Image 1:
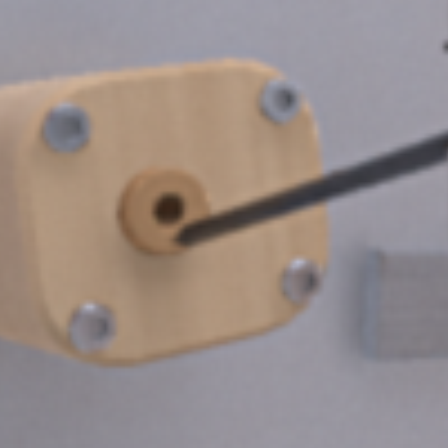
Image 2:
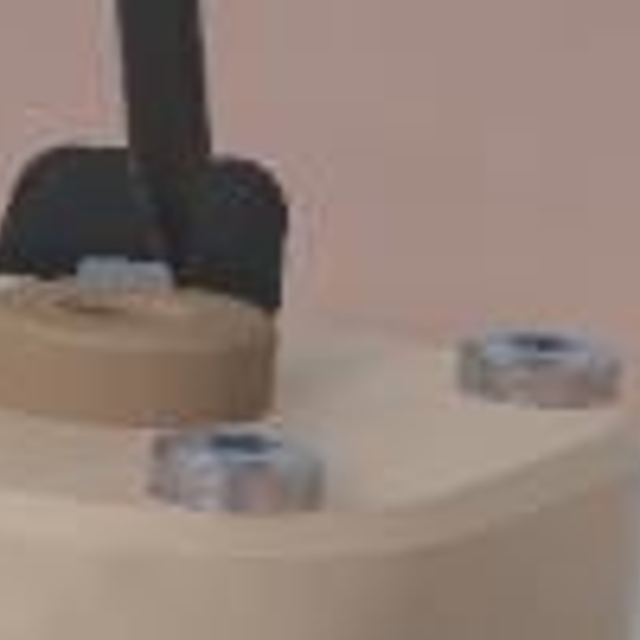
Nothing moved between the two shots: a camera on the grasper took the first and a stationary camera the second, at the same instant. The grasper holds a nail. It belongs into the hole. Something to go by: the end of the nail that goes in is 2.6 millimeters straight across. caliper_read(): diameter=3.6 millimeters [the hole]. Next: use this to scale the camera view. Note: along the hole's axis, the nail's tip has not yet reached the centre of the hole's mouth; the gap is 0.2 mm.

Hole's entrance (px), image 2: x=125, y=307
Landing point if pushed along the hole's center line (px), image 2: x=180, y=294
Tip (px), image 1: x=172, y=241
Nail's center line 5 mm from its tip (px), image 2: x=168, y=133
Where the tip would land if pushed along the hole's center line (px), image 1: x=171, y=241
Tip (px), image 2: x=181, y=288
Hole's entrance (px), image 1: x=170, y=211
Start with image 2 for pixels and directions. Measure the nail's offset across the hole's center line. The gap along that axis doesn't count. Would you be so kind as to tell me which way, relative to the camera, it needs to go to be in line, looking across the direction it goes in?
Toward the camera
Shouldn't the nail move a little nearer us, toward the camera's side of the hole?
Yes
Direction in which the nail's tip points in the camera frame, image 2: [0.12, 0.87, 0.48]
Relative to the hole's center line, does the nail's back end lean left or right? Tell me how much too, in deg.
Left, 9°
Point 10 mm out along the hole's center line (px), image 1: x=210, y=213
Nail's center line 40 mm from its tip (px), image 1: x=382, y=169
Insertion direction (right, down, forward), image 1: [-0.62, 0.04, 0.79]
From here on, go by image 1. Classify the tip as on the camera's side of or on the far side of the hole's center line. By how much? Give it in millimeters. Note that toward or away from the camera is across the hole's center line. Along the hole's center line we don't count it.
Far side, 0.5 mm
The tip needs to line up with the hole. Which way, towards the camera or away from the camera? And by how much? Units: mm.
Towards, 0.5 mm
